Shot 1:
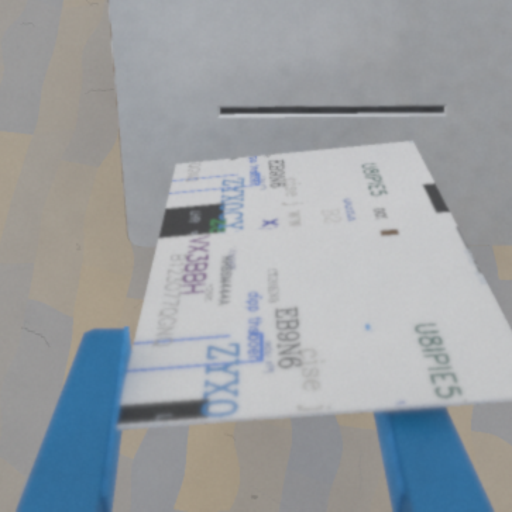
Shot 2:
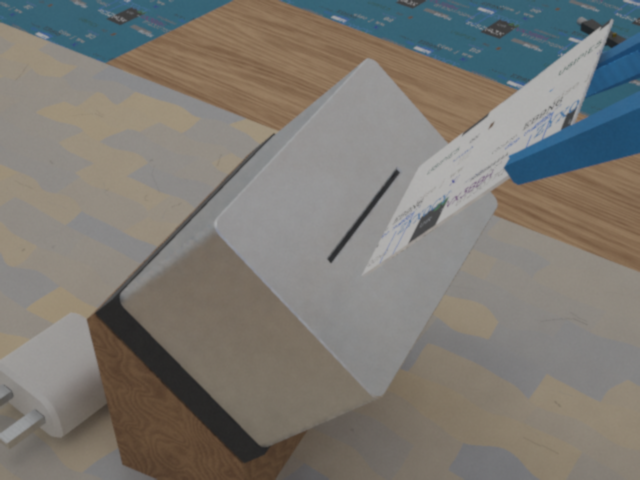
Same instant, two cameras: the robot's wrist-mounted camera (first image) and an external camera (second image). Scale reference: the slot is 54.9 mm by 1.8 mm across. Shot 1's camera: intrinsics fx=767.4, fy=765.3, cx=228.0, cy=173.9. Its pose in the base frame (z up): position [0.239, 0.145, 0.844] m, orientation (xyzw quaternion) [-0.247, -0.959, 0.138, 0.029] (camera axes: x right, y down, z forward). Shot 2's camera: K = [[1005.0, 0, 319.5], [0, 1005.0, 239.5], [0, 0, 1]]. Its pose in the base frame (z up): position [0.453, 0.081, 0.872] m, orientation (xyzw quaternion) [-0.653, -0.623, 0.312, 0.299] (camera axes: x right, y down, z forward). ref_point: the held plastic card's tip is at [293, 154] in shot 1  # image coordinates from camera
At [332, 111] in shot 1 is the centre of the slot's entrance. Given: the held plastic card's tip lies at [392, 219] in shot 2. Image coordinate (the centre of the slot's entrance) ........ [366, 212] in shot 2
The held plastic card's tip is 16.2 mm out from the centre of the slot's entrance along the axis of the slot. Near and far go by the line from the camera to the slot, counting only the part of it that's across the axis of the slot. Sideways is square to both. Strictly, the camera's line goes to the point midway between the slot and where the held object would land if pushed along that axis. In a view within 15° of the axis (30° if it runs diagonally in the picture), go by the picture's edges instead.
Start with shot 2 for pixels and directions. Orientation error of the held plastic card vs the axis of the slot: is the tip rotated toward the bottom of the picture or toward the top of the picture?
down

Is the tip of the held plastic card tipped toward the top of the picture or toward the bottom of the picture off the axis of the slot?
down

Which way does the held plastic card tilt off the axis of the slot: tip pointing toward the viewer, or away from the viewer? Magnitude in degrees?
2° away

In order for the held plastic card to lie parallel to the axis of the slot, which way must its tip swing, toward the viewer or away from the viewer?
toward

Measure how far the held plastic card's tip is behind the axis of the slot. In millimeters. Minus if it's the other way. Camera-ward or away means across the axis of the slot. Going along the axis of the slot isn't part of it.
-9.2

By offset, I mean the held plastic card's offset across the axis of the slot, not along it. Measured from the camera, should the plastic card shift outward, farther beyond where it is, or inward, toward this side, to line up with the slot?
Outward

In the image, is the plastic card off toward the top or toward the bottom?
Bottom

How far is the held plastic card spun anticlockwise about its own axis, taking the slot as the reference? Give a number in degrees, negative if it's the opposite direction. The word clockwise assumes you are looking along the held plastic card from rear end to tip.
6

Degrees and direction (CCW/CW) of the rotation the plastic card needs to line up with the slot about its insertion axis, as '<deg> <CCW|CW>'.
6 CW

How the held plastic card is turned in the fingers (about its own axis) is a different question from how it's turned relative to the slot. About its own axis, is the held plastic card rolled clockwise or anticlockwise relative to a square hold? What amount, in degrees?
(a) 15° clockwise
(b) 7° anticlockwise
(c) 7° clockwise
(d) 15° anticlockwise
b
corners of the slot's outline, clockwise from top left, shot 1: [222, 108], [443, 107], [442, 114], [222, 115]
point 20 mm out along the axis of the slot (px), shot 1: [342, 145]
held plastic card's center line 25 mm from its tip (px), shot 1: [299, 201]
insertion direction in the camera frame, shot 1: [0.01, -0.46, 0.89]
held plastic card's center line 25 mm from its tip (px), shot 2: [442, 183]
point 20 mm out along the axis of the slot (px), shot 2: [405, 187]
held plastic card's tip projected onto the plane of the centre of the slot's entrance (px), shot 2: [361, 239]
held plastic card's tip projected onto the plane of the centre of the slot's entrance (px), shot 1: [288, 125]
